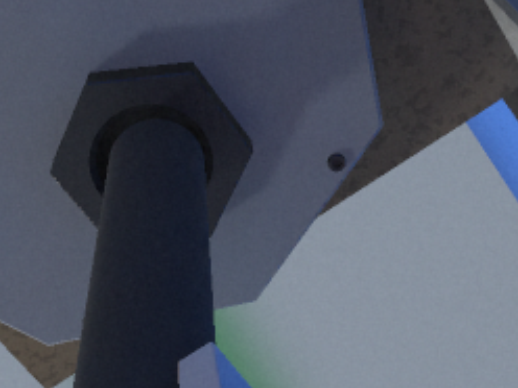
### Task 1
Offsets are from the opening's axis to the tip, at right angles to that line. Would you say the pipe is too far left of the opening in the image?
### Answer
No
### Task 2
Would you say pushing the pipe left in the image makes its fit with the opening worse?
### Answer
No
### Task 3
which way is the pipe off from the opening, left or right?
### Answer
right
